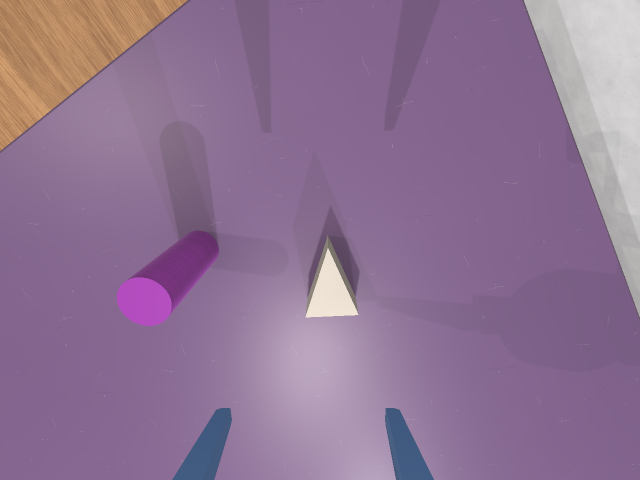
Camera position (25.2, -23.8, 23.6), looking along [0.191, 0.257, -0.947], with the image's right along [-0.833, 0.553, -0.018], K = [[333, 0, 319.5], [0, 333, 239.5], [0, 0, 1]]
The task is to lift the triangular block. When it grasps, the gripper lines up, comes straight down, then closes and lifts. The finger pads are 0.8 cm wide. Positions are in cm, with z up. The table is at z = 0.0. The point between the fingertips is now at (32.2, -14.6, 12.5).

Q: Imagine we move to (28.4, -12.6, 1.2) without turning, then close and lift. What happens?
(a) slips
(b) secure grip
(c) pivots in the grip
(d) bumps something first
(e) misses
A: d

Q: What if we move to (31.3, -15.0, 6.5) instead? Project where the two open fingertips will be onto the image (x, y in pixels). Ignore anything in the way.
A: (266, 320) and (378, 320)

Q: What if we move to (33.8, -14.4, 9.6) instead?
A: (224, 383) and (350, 383)

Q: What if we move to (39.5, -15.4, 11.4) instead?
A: (112, 447) and (244, 447)
